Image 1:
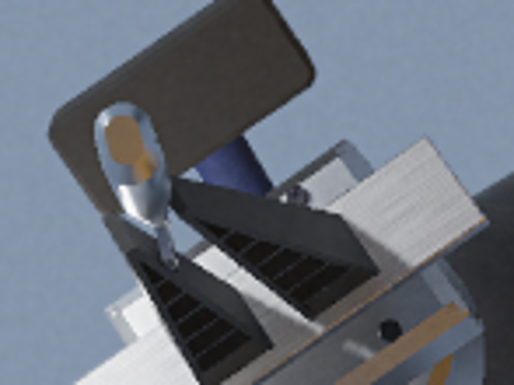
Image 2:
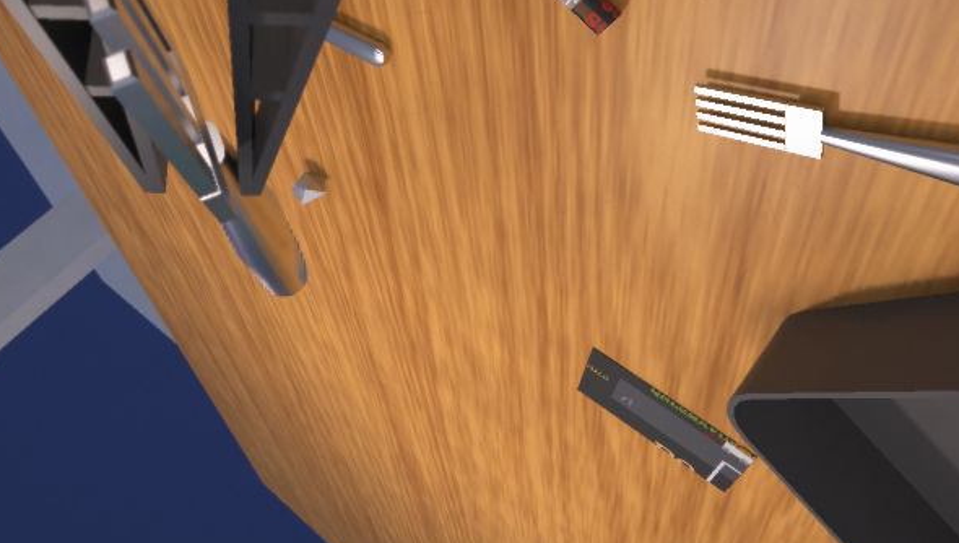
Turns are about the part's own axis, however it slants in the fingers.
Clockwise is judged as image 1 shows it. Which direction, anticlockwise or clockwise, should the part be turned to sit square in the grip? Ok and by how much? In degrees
Anticlockwise, 21°
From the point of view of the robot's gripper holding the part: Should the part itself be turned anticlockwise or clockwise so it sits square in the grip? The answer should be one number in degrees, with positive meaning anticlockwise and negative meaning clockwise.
-21
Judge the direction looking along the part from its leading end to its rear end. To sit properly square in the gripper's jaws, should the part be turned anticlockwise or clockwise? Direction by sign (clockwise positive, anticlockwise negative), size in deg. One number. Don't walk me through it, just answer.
-21
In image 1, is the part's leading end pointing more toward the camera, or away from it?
Toward
